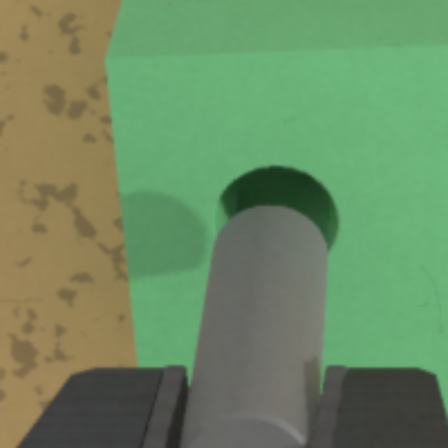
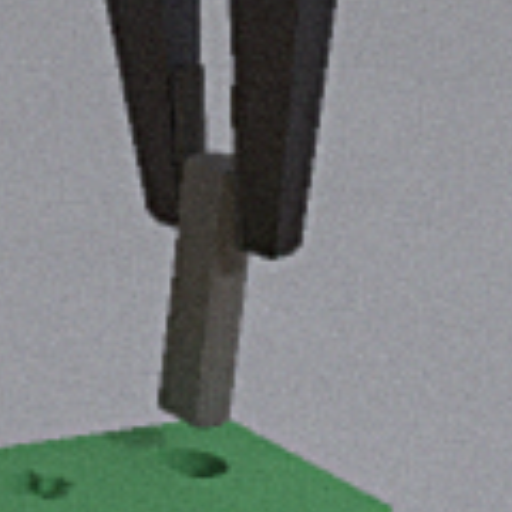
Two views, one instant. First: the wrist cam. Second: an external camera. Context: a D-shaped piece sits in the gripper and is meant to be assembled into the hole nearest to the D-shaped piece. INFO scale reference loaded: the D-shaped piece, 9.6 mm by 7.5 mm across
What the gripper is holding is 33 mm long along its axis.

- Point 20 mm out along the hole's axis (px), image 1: (265, 335)
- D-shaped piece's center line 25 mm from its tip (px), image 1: (253, 410)
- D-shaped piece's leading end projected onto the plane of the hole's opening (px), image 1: (273, 222)
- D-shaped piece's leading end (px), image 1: (270, 255)
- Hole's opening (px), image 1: (276, 222)
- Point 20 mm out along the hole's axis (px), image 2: (206, 313)
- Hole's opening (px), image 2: (187, 462)
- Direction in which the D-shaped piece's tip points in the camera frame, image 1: [-0.09, -0.40, 0.91]
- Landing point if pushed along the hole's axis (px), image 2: (186, 461)
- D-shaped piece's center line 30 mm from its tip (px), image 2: (218, 188)
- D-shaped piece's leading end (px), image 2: (192, 416)
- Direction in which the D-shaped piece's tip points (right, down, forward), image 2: [-0.10, 0.93, 0.34]
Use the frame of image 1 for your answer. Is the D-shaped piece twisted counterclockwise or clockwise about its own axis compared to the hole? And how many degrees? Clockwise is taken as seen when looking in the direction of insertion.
0.0°
